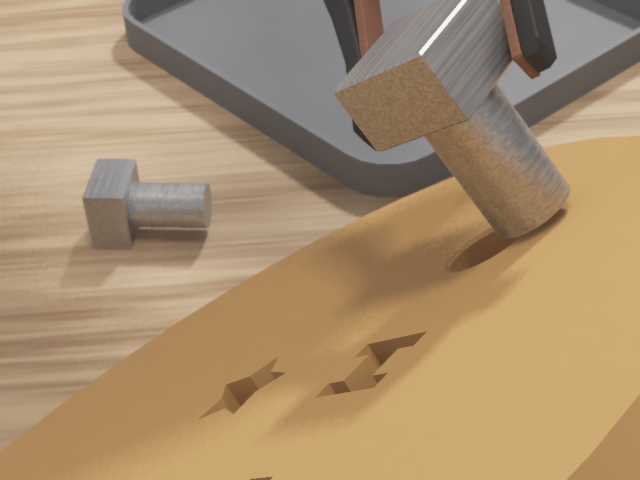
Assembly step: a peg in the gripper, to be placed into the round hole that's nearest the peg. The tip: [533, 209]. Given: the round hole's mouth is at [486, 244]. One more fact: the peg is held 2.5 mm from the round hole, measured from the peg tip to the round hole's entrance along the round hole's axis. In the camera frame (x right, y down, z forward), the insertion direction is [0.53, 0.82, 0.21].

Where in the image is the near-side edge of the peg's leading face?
[543, 223]
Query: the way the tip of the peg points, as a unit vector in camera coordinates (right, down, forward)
[0.60, 0.74, 0.31]
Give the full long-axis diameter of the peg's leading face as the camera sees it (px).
87 px
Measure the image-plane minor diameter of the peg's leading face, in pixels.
33 px
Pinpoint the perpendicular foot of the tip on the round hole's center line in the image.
[479, 233]
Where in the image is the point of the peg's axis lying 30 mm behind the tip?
[438, 79]
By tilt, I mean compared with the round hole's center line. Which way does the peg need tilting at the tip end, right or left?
Left
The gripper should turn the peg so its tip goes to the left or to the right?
So the tip goes to the left.
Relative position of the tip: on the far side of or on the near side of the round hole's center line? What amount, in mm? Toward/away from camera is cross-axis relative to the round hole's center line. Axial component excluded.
Near side, 5 mm
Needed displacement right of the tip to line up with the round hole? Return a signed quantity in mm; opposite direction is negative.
-10
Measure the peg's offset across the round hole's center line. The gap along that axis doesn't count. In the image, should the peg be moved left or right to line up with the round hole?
Left
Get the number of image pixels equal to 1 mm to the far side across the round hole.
1.5
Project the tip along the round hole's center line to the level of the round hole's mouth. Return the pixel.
[540, 221]
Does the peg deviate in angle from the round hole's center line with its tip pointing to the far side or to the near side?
Far side
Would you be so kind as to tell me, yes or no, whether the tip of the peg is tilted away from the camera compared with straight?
Yes
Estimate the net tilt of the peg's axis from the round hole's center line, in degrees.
8°
